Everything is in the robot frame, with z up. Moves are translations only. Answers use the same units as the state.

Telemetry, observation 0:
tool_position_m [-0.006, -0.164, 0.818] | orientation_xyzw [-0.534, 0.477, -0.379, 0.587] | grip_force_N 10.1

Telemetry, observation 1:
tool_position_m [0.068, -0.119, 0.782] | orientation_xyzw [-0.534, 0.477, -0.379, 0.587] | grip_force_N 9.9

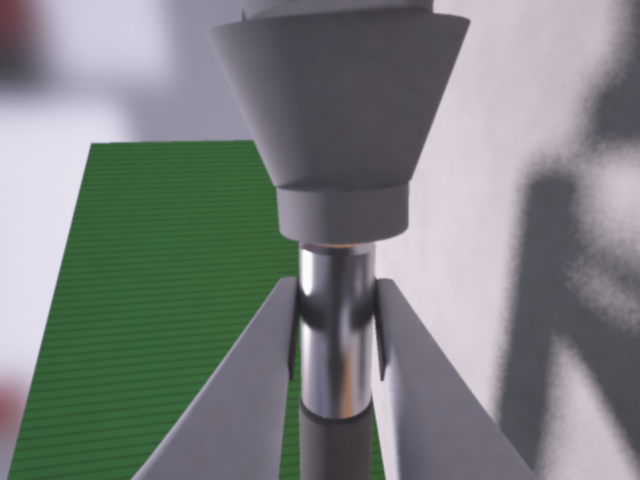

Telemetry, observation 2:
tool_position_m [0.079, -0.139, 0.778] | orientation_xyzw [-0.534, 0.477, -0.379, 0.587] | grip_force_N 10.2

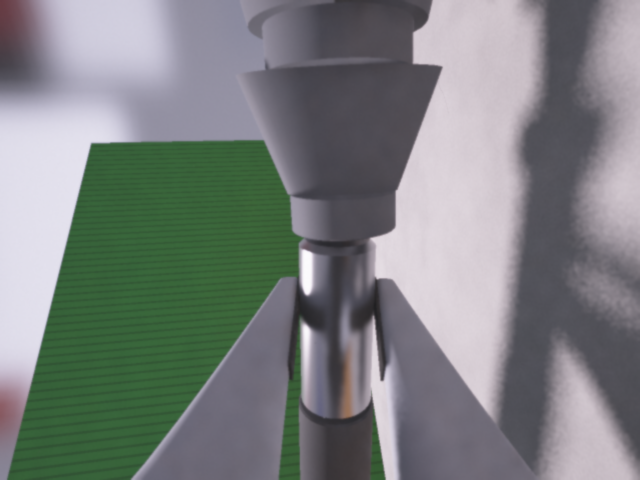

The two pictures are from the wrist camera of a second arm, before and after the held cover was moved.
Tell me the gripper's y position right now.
-0.139

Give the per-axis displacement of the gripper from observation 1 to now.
[0.011, -0.020, -0.004]

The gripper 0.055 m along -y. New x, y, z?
[0.079, -0.194, 0.778]
